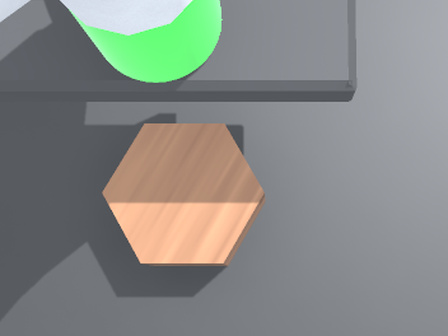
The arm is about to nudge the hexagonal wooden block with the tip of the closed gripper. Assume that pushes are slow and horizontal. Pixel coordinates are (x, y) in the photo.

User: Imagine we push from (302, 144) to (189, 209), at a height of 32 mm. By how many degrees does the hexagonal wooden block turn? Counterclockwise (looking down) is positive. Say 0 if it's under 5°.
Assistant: -20
